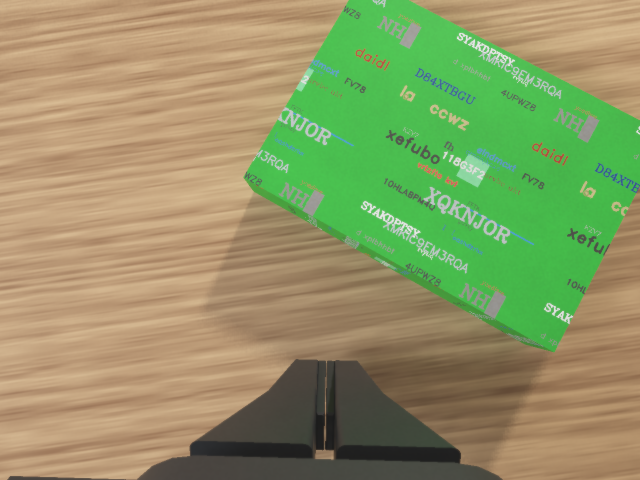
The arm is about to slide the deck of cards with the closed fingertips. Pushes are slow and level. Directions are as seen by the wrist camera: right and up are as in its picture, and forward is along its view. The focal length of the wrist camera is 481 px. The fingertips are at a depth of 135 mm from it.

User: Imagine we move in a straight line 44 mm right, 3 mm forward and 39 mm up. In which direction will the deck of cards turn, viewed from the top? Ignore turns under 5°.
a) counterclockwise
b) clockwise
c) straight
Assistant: a

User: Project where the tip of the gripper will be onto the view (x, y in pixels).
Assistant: (480, 238)
